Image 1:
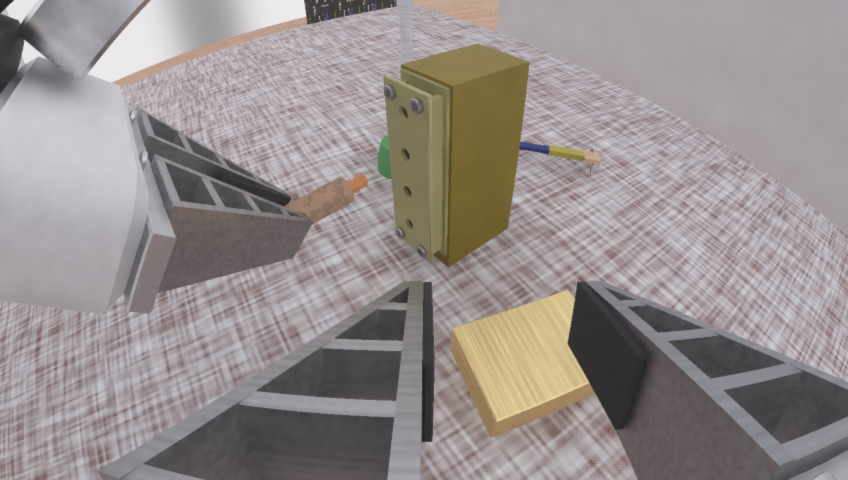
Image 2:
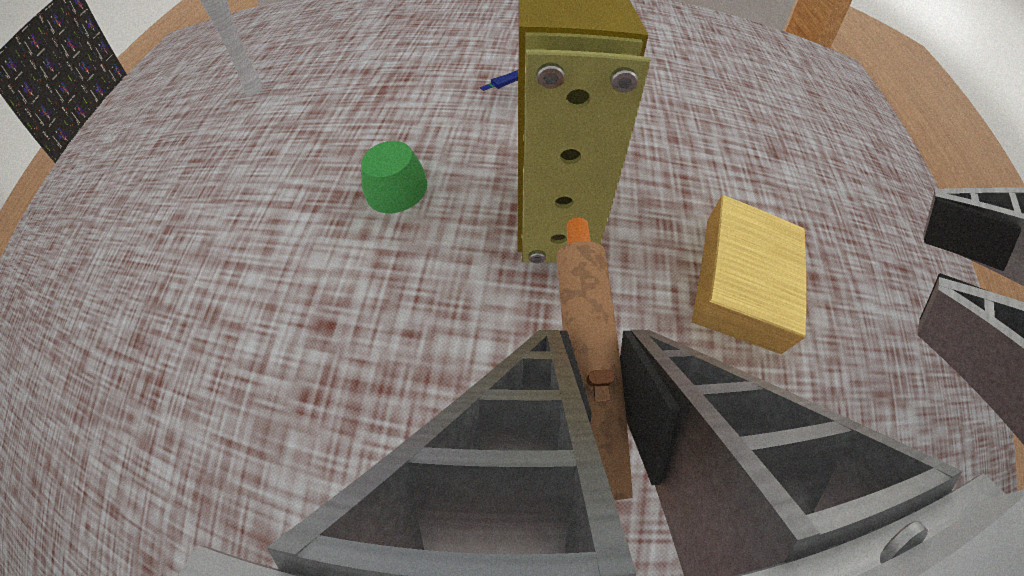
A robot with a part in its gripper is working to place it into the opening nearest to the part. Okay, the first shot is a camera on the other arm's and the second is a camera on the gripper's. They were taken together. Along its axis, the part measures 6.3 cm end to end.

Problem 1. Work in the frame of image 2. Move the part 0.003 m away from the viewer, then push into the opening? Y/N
No. That move goes the wrong way. Move the part 0.003 m toward the viewer. Then push it straight in.
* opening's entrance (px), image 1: x=405, y=154
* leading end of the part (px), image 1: x=364, y=179
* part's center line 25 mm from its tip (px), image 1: x=310, y=208
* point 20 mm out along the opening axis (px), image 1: x=364, y=173
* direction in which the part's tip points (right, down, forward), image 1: [0.75, -0.48, 0.45]
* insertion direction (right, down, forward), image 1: [0.77, -0.46, 0.45]
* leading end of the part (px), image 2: x=576, y=223
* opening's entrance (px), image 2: x=570, y=156
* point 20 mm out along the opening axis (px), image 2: x=576, y=214
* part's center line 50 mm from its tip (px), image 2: x=599, y=436
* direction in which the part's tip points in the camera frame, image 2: [-0.02, -0.89, 0.46]
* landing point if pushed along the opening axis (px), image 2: x=570, y=163
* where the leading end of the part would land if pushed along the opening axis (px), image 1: x=406, y=160
